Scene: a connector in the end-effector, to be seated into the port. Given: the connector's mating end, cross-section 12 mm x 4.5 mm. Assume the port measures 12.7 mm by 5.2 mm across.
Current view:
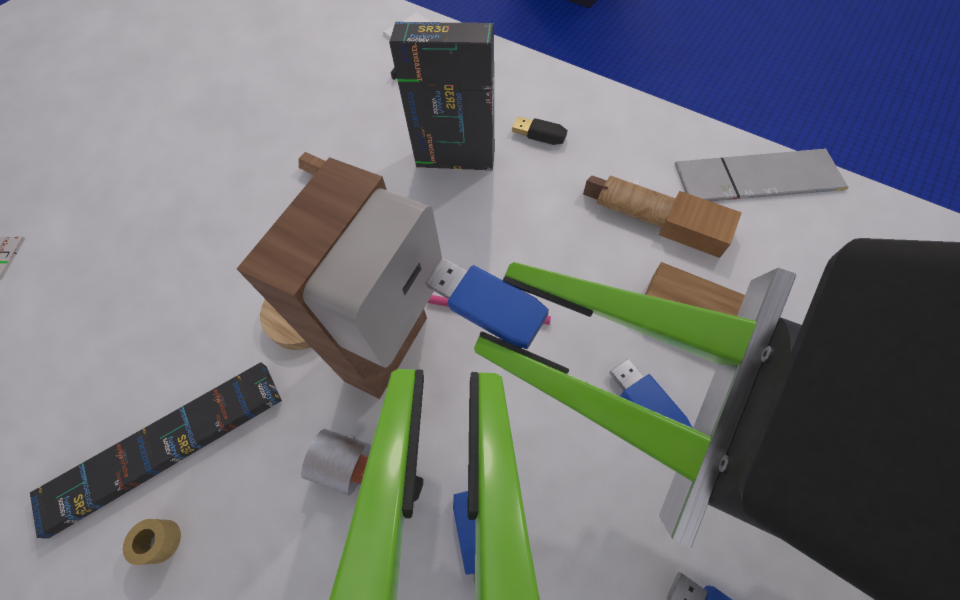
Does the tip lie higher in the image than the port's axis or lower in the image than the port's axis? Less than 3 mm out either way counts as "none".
higher
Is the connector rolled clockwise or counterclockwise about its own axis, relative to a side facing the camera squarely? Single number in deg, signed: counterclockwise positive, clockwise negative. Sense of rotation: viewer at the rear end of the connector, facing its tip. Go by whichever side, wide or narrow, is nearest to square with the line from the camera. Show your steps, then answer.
Across its tip, its midline runs from [425, 285] to [443, 259]
Square to the camera, that would run from [427, 286] to [442, 258]
So it's rolled about 15° clockwise
=> -15
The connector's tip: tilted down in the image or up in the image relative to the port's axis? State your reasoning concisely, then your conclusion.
Tip at [434, 272]
30 mm back along its center line: [502, 310]
If it were straight, that would be at [507, 302]
The difference has a component of 9.1 px down in the image
At about 2.78 px/mm, that's 9.1 / 2.78 = 3.3 mm
Its rear end leans asin(3.3 / 30) = 6° that way, so its tip points up in the image
=> up
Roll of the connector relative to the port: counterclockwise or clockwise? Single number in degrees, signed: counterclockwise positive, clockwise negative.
8
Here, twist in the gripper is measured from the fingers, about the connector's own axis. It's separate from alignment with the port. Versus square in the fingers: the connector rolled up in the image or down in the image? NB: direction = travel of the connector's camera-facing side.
up
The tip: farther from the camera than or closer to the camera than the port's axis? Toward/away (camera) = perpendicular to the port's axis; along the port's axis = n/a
farther
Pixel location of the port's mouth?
[412, 278]
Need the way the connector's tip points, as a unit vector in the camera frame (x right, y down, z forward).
[-0.84, -0.46, 0.29]
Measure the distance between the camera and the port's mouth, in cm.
17.0 cm
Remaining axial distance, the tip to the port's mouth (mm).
4.7 mm
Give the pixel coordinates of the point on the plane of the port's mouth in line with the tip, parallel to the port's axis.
[423, 268]
